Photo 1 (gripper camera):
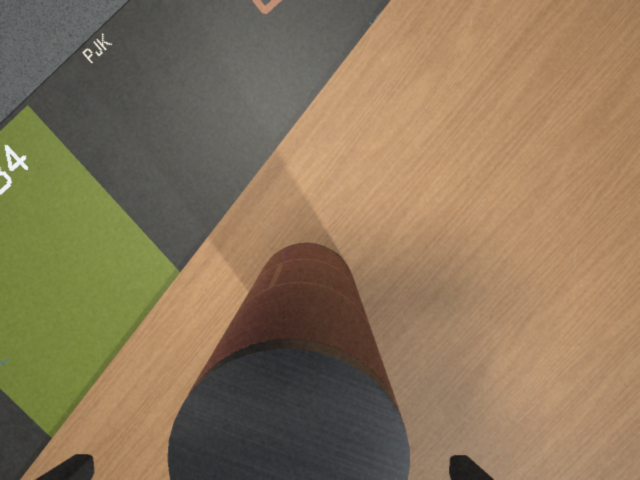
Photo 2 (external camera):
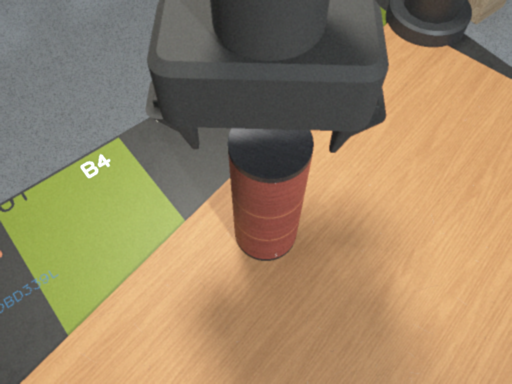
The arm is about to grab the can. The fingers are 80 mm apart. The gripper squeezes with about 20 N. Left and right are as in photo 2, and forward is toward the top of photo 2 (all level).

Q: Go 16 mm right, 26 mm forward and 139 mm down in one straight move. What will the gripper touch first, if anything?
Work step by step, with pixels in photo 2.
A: Path of the gripper's tip: (264, 147) to (278, 211)
Height above the table: 132 mm to -8 mm
After 45 mm, the body of the gripper hits the can at (227, 140).
Answer: The can
